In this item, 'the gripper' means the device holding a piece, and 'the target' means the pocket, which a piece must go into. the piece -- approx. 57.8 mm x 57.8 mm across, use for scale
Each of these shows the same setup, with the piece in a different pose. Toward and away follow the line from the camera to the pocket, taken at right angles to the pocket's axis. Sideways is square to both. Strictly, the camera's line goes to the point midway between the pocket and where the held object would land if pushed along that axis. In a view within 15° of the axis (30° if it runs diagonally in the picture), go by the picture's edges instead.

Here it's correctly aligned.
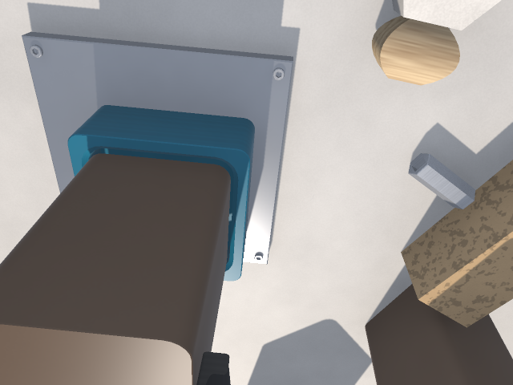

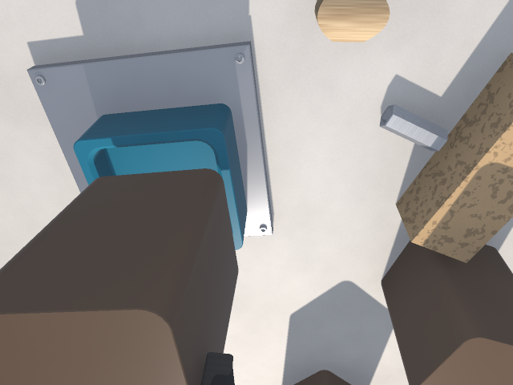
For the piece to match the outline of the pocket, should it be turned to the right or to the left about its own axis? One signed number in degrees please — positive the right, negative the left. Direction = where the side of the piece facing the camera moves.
0
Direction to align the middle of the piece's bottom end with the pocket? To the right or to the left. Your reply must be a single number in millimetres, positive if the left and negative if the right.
7
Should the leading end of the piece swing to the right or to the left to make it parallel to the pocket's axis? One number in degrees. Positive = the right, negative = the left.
-4
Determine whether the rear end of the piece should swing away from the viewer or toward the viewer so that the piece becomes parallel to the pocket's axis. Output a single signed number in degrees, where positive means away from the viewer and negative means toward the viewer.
6
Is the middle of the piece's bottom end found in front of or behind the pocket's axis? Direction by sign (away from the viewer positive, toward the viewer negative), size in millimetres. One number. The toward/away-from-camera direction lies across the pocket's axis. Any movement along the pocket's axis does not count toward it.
-5
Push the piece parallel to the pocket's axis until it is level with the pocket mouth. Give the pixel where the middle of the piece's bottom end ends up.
[180, 198]

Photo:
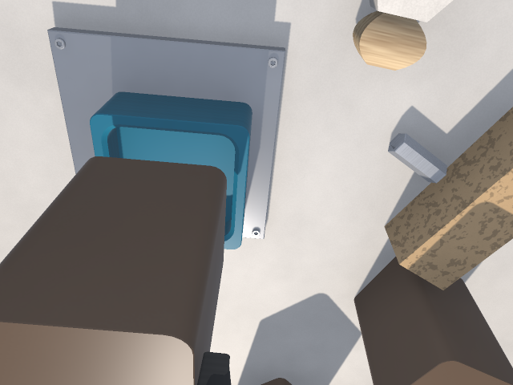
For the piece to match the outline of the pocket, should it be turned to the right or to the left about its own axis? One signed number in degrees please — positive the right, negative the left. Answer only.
0
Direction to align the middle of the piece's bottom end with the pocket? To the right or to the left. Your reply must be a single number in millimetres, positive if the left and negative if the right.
0
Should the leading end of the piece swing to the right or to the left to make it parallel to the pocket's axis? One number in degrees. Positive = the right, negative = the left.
0
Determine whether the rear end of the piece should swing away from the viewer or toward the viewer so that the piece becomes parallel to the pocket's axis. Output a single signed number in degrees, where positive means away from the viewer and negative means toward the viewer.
0
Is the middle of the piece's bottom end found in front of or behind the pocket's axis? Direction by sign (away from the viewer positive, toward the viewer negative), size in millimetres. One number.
0
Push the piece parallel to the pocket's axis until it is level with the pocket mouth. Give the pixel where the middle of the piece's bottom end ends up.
[171, 188]

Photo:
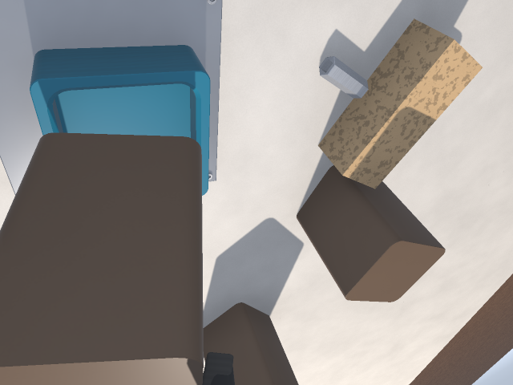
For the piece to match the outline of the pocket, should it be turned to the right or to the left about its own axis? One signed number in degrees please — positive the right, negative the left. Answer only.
0
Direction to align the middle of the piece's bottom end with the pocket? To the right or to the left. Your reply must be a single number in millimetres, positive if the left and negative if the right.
-5
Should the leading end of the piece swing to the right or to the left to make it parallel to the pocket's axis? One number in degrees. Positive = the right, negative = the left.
-14
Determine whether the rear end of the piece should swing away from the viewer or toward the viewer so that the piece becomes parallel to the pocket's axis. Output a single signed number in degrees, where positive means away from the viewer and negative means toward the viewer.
-5
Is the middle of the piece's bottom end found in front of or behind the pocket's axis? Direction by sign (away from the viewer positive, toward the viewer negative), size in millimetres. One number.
0
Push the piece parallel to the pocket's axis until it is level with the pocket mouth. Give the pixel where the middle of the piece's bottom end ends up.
[122, 150]

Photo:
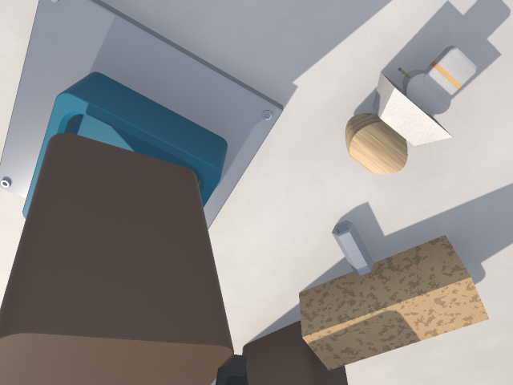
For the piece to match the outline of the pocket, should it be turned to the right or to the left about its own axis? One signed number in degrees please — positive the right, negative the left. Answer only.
1
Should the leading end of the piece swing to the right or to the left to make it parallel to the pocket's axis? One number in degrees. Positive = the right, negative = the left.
18
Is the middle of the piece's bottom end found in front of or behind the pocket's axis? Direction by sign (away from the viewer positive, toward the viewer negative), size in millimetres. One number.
-3
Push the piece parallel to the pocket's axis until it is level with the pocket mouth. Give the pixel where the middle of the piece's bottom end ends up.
[120, 191]

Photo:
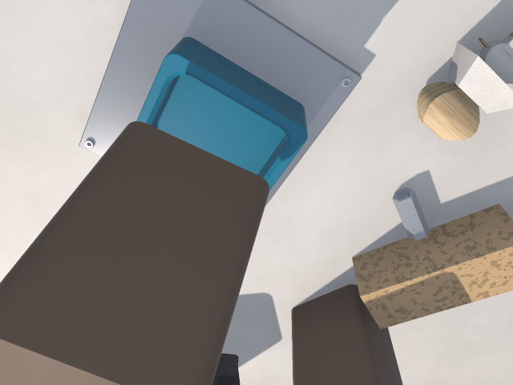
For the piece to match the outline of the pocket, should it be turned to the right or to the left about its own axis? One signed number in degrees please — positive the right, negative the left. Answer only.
7
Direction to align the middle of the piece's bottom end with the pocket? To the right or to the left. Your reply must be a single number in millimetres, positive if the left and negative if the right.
-3
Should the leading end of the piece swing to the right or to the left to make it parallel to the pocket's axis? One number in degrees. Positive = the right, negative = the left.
-5
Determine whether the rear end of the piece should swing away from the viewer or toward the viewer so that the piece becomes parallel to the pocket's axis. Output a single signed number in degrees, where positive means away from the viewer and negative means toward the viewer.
-13
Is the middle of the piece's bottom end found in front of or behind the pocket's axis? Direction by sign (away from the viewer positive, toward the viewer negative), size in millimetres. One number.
3
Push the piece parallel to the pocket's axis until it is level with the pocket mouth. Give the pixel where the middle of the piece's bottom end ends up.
[199, 158]

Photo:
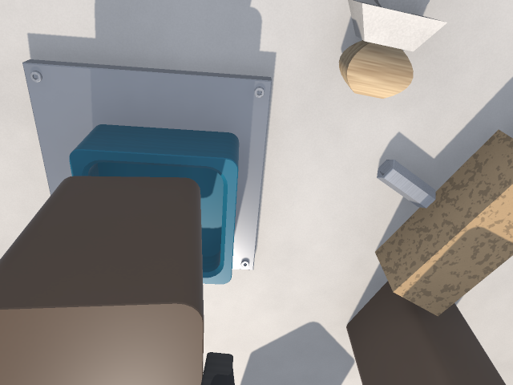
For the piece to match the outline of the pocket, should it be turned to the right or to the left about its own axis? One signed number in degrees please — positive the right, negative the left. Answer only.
0
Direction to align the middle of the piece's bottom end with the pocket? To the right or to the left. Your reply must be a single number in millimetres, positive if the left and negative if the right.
-8
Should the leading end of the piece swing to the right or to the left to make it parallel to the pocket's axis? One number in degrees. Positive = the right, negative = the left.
4
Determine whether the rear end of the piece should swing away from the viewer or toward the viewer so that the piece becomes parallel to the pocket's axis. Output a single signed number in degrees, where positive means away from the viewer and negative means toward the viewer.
7
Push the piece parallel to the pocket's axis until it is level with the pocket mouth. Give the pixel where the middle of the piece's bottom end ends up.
[139, 224]

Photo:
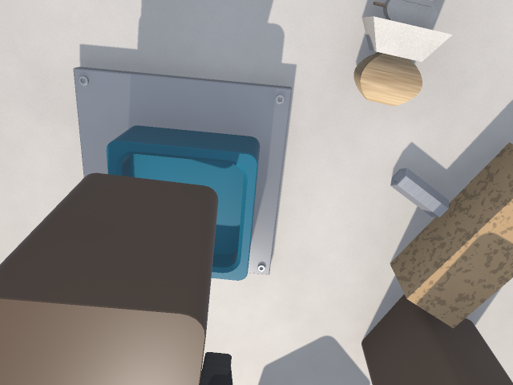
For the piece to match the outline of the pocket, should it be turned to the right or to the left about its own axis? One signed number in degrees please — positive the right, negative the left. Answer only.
-4
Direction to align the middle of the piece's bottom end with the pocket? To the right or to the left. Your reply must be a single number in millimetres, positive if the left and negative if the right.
-8
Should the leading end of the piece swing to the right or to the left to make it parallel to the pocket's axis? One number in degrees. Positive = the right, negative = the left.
5
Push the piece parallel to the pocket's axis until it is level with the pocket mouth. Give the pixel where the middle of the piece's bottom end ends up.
[162, 215]
